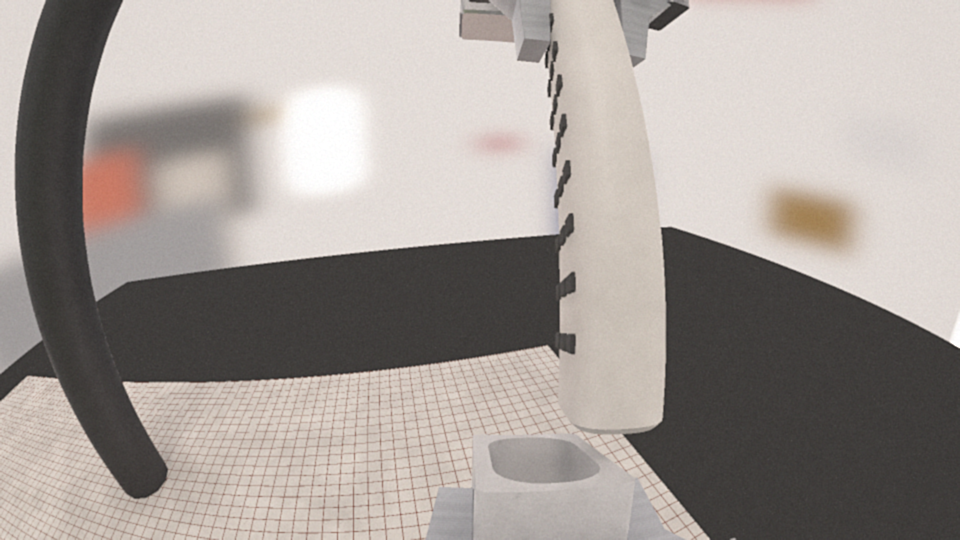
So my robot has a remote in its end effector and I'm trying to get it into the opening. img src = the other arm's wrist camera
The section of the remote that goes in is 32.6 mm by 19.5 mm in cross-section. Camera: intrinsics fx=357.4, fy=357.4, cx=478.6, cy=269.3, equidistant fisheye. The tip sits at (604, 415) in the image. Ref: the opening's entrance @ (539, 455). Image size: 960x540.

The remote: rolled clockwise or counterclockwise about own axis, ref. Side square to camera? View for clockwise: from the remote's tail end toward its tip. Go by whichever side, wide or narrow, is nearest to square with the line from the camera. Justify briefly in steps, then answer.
Across its tip, its midline runs from (568, 417) to (639, 413)
Square to the camera, that would run from (568, 414) to (641, 415)
So it's rolled about 16° counterclockwise
Final answer: Counterclockwise
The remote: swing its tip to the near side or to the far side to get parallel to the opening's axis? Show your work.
Tip at (604, 415)
50 mm back along its center line: (602, 199)
If it were straight, that would be at (600, 204)
The difference has a component of 4.6 px to the near side
At about 1.64 px/mm, that's 4.6 / 1.64 = 2.8 mm
Its tail end leans asin(2.8 / 50) = 3° that way, so its tip points to the far side
Final answer: Near side
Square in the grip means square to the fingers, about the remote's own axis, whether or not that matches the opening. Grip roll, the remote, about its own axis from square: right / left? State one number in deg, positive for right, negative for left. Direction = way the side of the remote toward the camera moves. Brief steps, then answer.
Across its tip, its midline runs from (568, 417) to (639, 413)
Square in the fingers, that would run from (569, 418) to (637, 412)
So it's rolled about 6° left
Final answer: -6
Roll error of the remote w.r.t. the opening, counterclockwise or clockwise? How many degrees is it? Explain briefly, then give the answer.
Across its tip, its midline runs from (568, 417) to (639, 413)
Matched to the opening, that would run from (569, 418) to (637, 412)
So it's rolled about 6° clockwise
Final answer: 6° clockwise
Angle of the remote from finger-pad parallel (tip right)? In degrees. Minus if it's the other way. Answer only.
1
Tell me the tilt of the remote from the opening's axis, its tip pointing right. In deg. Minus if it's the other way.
0
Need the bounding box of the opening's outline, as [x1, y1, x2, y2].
[488, 437, 599, 483]
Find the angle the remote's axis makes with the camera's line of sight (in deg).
76
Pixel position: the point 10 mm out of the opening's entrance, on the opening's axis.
(541, 414)
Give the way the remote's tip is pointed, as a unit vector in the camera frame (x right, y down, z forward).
[-0.02, 0.99, -0.16]
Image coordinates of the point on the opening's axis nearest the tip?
(540, 415)
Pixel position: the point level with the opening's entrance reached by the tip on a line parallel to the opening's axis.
(602, 456)
